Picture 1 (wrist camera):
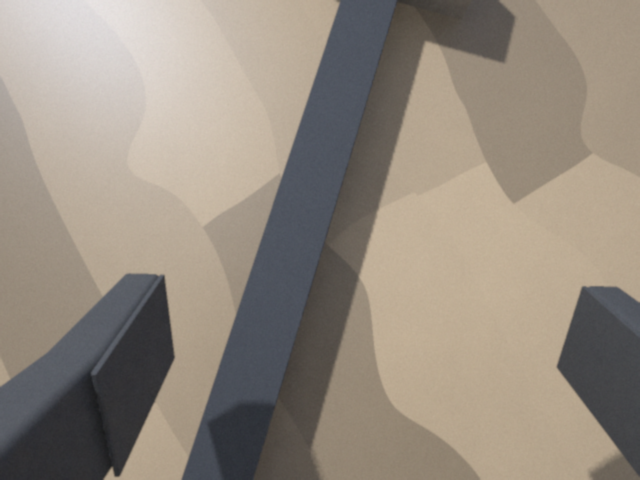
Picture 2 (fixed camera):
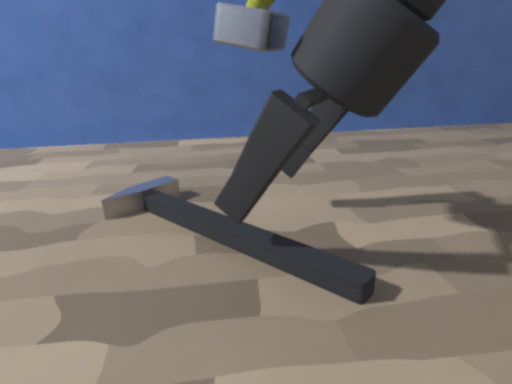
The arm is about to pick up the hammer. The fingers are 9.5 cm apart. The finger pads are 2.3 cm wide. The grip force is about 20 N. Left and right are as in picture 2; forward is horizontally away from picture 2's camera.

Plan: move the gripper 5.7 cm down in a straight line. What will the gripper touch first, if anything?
The table
